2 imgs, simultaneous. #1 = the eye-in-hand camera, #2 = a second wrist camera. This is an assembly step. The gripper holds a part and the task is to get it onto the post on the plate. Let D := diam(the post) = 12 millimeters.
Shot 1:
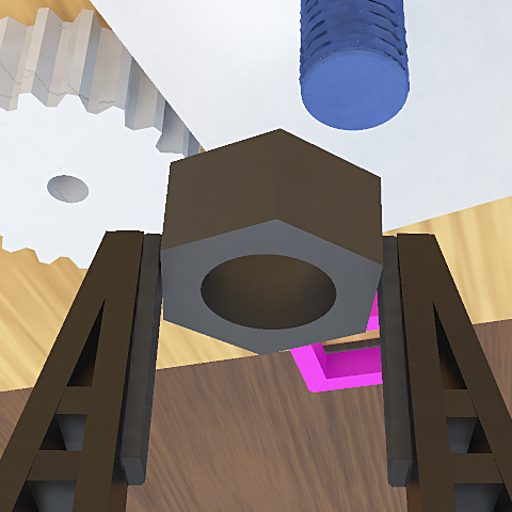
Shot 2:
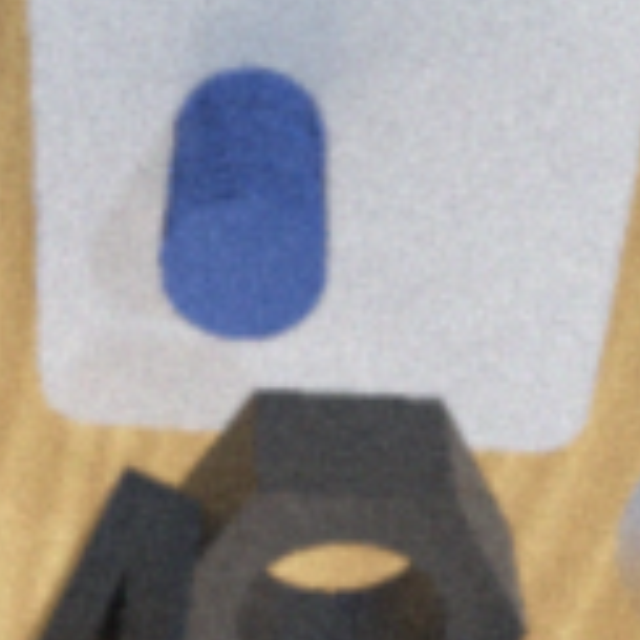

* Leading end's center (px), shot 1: (272,205)
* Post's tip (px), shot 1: (354,94)
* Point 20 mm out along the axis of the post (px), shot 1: (359,239)
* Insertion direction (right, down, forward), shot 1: [0.01, -0.82, 0.57]
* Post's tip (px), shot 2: (243,276)
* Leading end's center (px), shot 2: (335,515)
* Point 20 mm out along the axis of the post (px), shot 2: (232,462)
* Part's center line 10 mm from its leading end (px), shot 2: (341,624)
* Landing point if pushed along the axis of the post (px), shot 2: (334,349)
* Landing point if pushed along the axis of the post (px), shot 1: (275,77)
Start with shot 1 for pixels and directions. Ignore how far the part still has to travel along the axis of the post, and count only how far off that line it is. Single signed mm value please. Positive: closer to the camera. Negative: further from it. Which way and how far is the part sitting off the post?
2
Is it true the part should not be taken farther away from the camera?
No
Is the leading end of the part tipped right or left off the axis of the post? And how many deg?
0.8 degrees right
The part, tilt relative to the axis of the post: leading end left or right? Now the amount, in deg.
0.8 degrees right
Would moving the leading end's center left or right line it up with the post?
Right
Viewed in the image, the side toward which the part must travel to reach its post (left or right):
Right
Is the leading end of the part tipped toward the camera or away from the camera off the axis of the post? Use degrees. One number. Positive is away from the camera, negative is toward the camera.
-2.4
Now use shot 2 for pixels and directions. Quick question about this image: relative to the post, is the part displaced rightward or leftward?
It's displaced rightward.
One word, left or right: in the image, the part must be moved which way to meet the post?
left
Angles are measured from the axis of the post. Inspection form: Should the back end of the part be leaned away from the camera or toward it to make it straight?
The back end should be leaned 1.8° away from the camera.
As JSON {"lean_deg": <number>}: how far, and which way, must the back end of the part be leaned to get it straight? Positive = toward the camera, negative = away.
{"lean_deg": -1.8}
